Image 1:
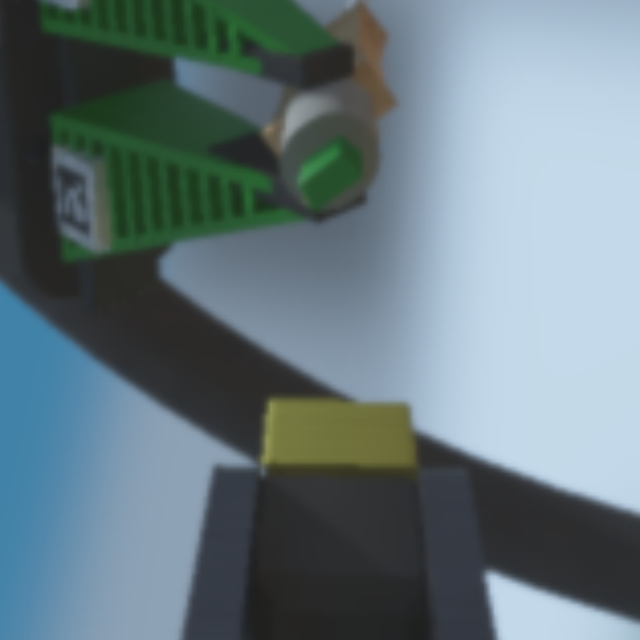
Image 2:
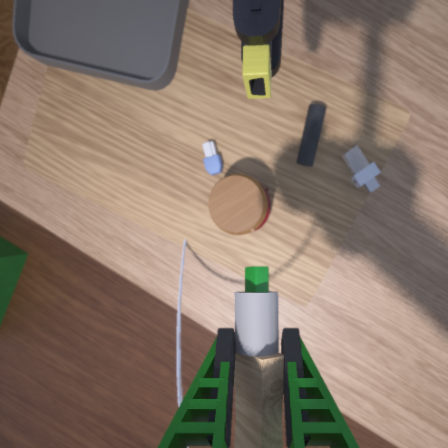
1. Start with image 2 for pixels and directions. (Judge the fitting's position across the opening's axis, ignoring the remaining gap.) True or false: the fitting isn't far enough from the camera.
True
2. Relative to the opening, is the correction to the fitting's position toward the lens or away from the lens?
Away from the lens
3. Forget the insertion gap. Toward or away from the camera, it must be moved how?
Away from the camera
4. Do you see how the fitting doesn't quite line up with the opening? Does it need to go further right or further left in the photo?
It needs to go further left.
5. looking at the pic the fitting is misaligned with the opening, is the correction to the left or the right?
to the left
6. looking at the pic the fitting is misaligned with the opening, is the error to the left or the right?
to the right
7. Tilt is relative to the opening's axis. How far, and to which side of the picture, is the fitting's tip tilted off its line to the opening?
2° to the left
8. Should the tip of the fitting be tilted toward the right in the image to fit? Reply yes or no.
yes
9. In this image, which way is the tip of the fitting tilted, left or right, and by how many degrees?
Left, 2 degrees
